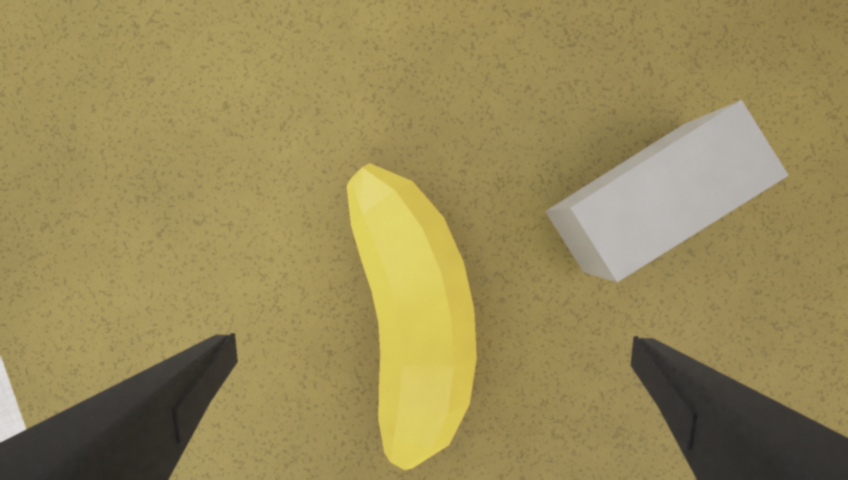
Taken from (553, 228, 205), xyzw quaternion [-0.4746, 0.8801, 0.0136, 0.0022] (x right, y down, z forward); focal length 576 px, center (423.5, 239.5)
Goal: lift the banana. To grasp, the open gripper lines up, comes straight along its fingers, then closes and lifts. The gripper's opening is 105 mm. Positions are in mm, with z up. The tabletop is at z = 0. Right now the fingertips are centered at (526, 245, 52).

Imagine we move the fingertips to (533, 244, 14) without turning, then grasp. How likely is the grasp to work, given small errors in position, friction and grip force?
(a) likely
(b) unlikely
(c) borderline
c

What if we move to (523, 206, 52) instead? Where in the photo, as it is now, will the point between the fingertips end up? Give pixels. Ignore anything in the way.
(563, 276)

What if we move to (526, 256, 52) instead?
(398, 371)

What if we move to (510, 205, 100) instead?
(668, 353)

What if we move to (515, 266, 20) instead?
(397, 389)

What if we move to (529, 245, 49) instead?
(425, 335)

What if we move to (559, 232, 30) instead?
(409, 216)

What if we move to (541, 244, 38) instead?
(406, 292)
